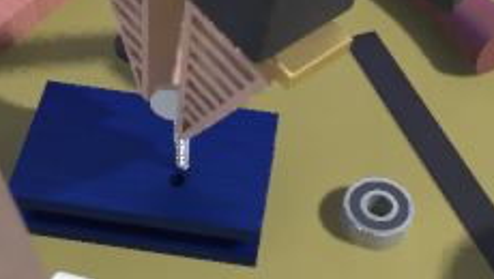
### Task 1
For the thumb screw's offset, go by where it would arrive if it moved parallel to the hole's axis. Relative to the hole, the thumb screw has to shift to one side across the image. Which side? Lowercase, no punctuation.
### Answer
left
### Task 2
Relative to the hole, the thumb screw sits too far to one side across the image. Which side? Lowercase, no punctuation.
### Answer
right
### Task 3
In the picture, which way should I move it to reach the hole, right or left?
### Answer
left
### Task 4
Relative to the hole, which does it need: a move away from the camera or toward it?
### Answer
toward
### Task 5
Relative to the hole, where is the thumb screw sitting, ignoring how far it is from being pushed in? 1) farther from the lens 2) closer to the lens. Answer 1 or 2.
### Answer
1
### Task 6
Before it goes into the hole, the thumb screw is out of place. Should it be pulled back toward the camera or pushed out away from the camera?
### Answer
Pulled back
